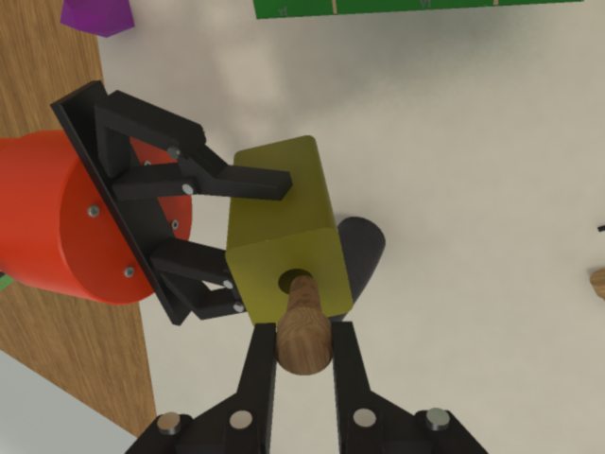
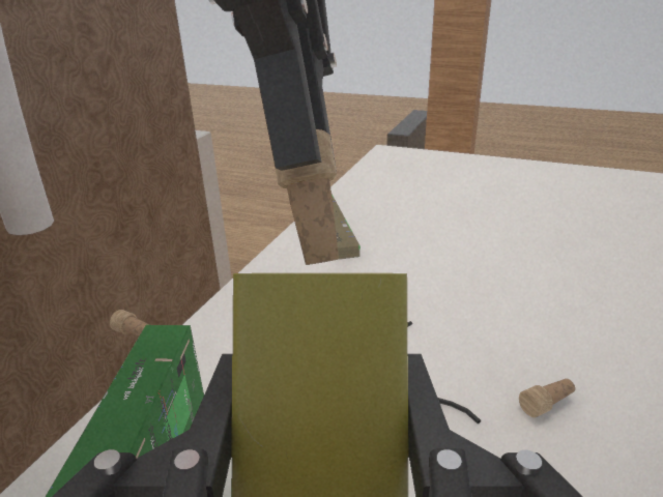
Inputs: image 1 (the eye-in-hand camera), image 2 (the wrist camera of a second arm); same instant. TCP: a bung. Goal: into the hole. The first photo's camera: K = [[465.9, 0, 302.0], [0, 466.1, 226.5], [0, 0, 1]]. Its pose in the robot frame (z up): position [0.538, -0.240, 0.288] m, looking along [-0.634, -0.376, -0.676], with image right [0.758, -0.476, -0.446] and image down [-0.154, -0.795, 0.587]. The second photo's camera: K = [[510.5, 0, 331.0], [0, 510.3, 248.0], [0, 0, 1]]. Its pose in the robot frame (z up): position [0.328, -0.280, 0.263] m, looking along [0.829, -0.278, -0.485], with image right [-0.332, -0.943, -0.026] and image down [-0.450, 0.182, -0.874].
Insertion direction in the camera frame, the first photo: [-0.08, -0.58, 0.81]
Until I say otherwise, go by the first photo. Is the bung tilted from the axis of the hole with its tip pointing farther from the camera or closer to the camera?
Farther
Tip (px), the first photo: (304, 286)
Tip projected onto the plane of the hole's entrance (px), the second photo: (322, 273)
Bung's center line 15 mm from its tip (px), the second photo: (312, 205)
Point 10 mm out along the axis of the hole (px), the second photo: (321, 234)
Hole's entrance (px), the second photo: (321, 273)
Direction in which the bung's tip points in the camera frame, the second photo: [0.18, 0.98, 0.01]
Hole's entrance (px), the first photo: (295, 282)
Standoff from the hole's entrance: 2.9 mm
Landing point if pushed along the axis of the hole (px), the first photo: (303, 280)
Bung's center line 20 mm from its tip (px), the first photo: (304, 325)
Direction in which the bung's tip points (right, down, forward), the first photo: [0.01, -0.44, 0.90]
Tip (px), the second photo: (322, 262)
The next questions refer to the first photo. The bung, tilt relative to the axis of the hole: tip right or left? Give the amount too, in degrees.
4° right
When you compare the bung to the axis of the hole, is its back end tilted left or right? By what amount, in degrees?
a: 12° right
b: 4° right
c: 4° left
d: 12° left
c
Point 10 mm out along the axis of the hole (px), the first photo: (298, 303)
